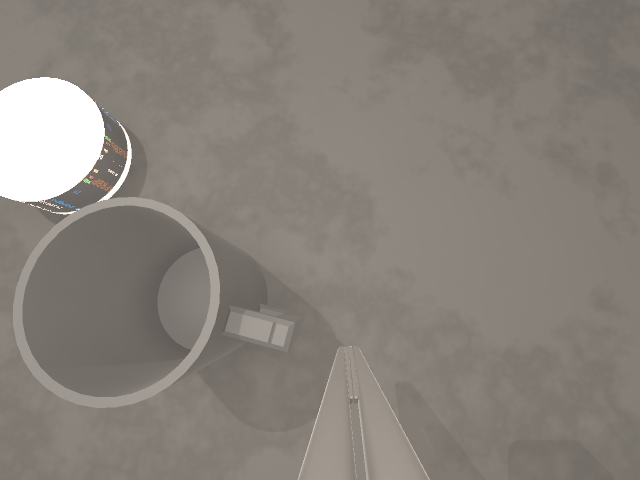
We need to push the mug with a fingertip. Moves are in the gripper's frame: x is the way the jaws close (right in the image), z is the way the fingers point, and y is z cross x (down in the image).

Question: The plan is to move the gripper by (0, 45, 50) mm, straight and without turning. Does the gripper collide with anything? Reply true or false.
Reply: false
